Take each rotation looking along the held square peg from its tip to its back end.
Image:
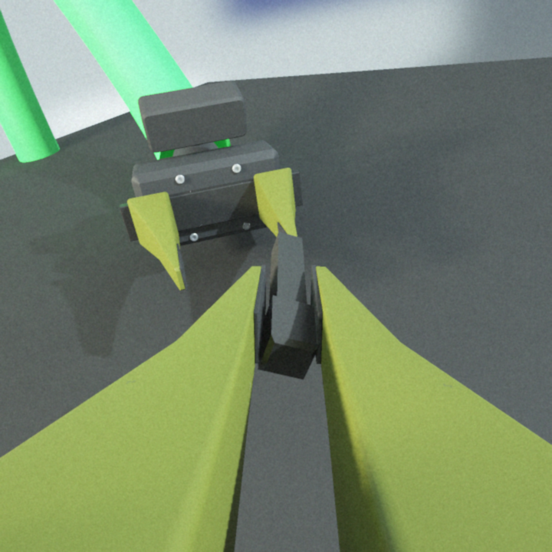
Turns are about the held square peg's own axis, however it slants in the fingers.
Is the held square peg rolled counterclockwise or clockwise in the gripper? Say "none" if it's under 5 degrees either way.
Counterclockwise
